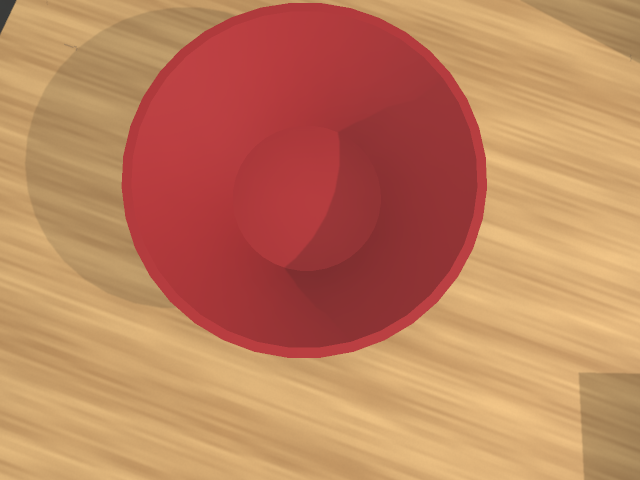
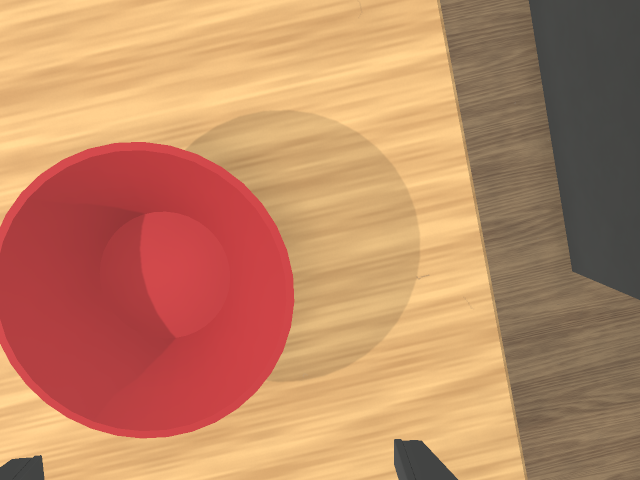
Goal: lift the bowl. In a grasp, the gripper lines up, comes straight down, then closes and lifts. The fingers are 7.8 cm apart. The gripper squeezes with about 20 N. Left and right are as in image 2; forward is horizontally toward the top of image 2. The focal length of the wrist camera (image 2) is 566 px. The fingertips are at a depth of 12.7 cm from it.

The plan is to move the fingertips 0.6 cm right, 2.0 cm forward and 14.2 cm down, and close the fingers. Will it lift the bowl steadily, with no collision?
No.

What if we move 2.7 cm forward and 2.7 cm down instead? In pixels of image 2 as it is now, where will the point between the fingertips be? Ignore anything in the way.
(232, 310)

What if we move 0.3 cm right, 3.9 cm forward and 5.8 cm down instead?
(253, 247)
